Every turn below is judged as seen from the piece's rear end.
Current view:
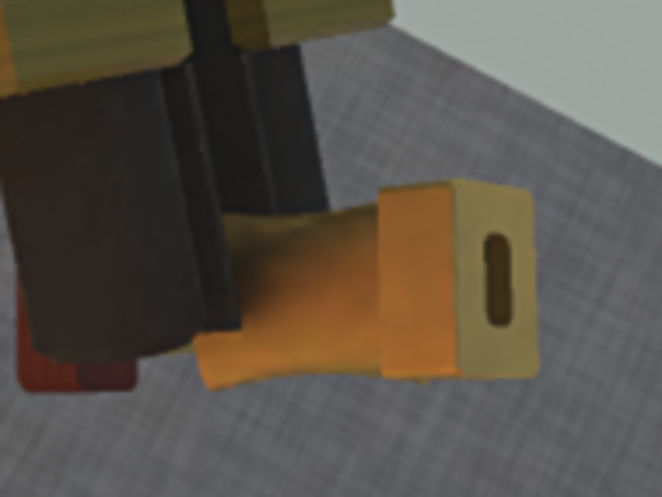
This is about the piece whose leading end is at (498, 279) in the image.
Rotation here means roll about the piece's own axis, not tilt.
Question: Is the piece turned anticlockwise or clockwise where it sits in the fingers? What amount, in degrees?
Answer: anticlockwise, 15°
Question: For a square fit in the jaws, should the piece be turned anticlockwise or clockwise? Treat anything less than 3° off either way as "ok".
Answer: clockwise
